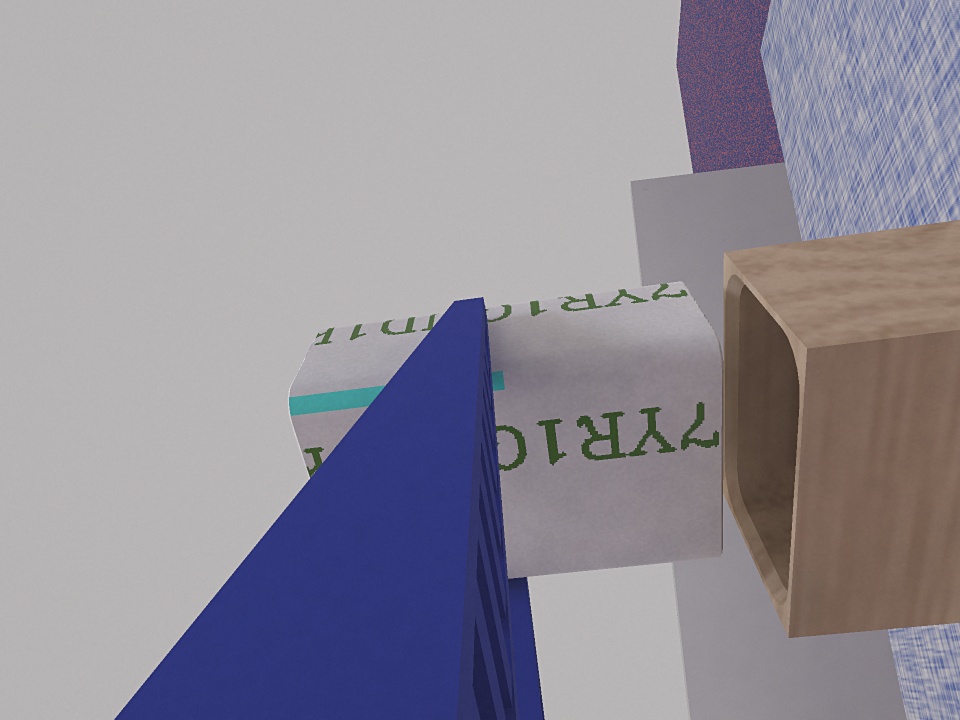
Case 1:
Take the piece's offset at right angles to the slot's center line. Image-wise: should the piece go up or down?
Down
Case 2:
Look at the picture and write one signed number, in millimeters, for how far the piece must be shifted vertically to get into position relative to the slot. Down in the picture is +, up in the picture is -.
+4.7 mm
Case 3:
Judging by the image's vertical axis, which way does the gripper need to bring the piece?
Down
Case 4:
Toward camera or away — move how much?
5.9 mm toward the camera.
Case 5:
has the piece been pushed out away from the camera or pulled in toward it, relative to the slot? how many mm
pushed out away from the camera, 5.9 mm
